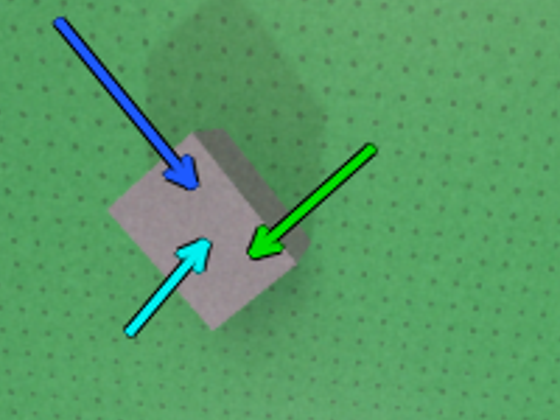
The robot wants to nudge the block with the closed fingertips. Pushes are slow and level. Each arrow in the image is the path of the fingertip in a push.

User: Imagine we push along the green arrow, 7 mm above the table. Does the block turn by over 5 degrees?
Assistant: Yes
